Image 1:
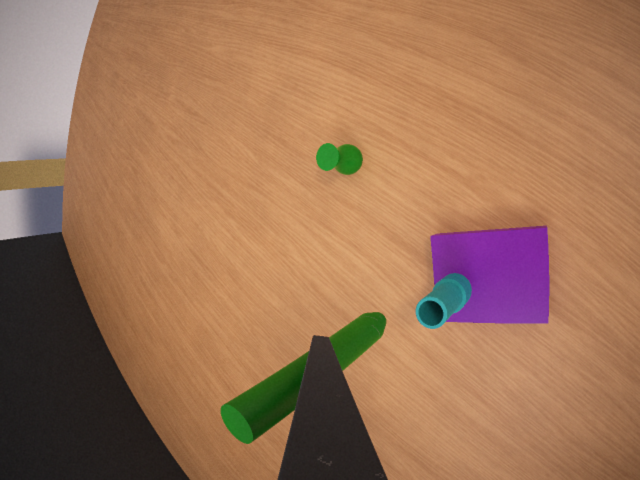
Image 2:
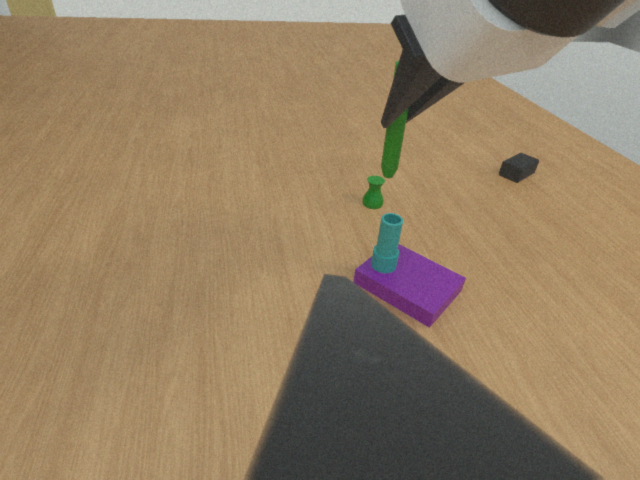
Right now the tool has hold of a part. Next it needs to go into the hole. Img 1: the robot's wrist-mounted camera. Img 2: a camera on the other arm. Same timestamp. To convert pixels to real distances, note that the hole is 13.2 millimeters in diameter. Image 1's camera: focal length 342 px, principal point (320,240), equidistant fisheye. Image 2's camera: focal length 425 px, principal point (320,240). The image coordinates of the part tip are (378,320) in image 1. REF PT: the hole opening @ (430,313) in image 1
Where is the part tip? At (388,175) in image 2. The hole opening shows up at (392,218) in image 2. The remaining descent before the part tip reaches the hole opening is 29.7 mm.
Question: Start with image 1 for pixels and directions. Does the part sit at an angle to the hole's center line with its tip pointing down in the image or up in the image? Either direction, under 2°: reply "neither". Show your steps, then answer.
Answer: Tip at (378,320)
50 mm back along its center line: (306,375)
If it were straight, that would be at (303,367)
The difference has a component of 6.6 px down in the image
At about 2.64 px/mm, that's 6.6 / 2.64 = 2.5 mm
Its tail end leans asin(2.5 / 50) = 3° that way, so its tip points up in the image
So: Up

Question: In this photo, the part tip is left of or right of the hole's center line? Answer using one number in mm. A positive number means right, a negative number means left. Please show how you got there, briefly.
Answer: Tip at (378,320), hole at (430,313)
Gap along the axis ≈ 29.7 mm
Pushed straight in, it lands at (406,301)
Its miss has a component of 25.8 px left
Scale that way ≈ 1.89 px/mm
Offset = 25.8 / 1.89 = 13.7 mm
So: -13.7

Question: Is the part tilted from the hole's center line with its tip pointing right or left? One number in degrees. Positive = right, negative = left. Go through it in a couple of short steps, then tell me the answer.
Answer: Tip at (378,320)
50 mm back along its center line: (306,375)
If it were straight, that would be at (303,367)
The difference has a component of 3.3 px right
At about 2.62 px/mm, that's 3.3 / 2.62 = 1.3 mm
Its tail end leans asin(1.3 / 50) = 1° that way, so its tip points left
So: -1

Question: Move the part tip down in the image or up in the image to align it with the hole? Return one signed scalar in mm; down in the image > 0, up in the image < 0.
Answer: 3.7

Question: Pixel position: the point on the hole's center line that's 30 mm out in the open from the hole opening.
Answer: (406,335)

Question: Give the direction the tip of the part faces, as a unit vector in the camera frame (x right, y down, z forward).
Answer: [0.59, -0.17, 0.79]

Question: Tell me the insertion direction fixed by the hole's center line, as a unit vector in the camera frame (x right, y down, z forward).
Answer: [0.61, -0.12, 0.78]

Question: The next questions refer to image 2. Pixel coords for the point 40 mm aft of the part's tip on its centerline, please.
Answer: (396,124)

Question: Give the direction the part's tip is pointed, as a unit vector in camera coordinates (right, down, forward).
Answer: [-0.03, 0.76, 0.64]

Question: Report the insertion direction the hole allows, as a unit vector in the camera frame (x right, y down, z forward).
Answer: [-0.05, 0.80, 0.60]

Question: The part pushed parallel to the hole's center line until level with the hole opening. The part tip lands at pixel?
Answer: (382,209)

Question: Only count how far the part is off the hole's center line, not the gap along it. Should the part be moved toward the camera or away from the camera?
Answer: toward the camera

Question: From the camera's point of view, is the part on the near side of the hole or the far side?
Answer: The far side.
